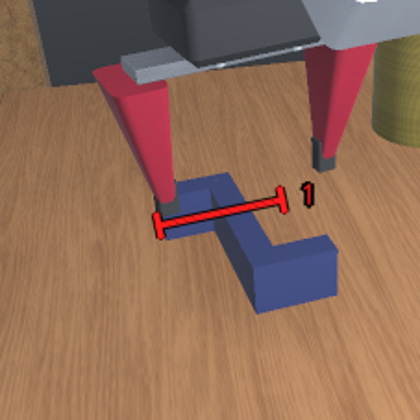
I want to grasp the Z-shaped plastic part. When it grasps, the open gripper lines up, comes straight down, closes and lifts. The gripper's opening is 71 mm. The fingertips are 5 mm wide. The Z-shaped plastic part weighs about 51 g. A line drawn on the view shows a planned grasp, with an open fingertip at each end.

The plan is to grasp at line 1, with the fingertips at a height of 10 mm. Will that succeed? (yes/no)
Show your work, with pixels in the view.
Open fingertips: (158, 225) and (282, 199)
Way in: clear.
The fingers overlap it by 17 mm from their tips.
Width at the pads: 41 mm
Once gripped, the pads press on it head-on.
Weight: about 51 g
Center of mass: (241, 237), 36 mm horizontally from the middle of where it's gripped
The pads can hold that.
Answer: yes
